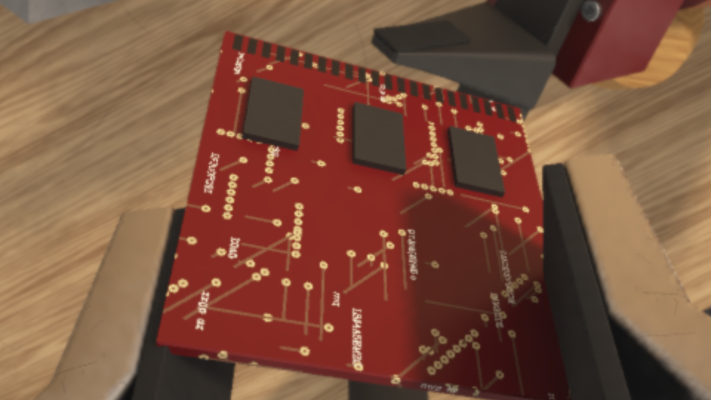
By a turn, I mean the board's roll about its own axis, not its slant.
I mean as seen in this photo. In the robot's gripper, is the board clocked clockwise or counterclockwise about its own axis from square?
clockwise

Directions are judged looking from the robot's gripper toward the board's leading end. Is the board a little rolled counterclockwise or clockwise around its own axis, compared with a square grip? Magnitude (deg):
26 deg clockwise

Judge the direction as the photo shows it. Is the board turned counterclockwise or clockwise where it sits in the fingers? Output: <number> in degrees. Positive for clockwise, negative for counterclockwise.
26

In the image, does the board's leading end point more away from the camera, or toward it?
away

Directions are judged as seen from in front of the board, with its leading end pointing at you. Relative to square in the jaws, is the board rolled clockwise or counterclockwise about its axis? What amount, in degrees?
26 deg counterclockwise
